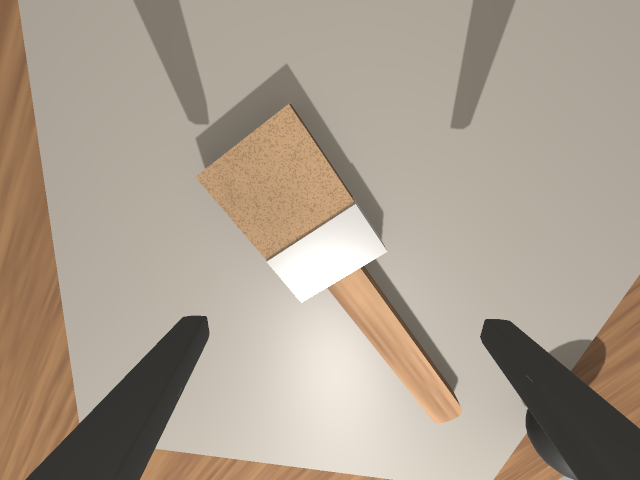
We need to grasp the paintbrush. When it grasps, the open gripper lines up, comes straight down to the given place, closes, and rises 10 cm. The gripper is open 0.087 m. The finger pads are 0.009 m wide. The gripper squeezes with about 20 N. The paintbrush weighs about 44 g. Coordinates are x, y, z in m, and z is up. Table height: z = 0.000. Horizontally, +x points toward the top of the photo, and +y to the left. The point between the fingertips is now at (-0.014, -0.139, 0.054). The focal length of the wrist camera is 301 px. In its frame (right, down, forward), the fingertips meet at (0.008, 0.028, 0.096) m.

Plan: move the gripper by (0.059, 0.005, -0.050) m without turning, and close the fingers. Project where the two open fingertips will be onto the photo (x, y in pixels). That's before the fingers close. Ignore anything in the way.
(217, 121) and (437, 125)

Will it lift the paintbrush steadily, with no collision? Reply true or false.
false

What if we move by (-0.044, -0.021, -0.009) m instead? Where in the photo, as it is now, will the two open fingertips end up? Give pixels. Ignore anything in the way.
(284, 400) and (500, 402)

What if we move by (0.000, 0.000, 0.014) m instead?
(190, 360) and (508, 363)
